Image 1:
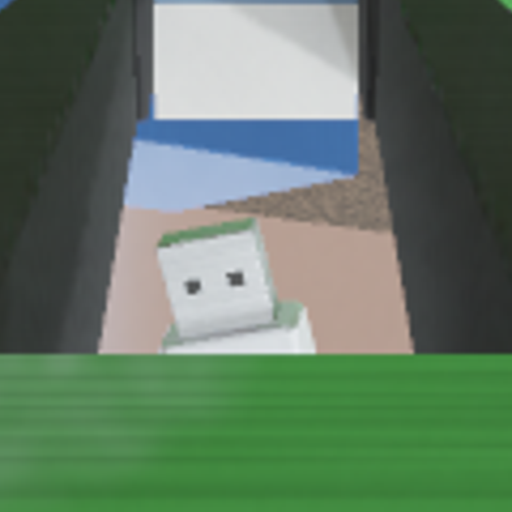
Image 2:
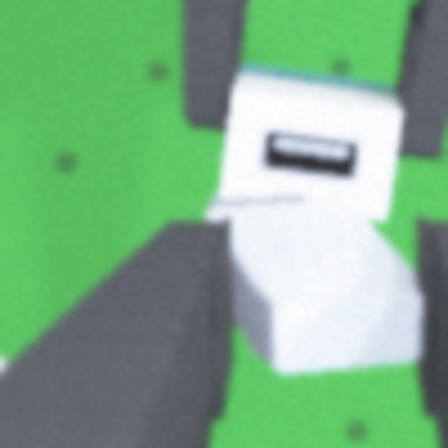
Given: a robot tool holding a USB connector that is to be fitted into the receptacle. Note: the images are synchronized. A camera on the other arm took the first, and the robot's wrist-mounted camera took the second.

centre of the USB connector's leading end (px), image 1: (205, 231)
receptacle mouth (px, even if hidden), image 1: (255, 102)
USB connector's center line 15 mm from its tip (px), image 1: (236, 345)
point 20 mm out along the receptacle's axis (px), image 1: (255, 268)
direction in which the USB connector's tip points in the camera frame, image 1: [-0.24, -0.95, -0.19]
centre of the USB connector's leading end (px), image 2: (257, 211)
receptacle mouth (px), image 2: (310, 155)
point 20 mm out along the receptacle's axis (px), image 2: (309, 187)
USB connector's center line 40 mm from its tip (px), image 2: (335, 314)
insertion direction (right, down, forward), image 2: [-0.02, -0.27, 0.96]
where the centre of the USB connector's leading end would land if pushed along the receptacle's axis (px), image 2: (262, 182)
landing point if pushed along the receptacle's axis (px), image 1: (205, 92)
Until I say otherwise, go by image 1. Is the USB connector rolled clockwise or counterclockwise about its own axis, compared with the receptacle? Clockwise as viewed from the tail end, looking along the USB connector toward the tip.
counterclockwise
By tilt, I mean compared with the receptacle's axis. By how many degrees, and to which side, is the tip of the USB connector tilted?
14° to the left
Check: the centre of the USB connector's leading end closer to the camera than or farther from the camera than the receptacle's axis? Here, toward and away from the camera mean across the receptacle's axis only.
farther
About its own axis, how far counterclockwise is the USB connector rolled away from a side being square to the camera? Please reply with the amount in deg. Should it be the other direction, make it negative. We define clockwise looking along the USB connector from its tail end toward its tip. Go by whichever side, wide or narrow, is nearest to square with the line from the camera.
15
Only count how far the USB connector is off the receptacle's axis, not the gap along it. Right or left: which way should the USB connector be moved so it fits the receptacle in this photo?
right
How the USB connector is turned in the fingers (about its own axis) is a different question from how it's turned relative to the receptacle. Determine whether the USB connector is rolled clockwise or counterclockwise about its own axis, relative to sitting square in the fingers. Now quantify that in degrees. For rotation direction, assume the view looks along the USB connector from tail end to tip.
0°
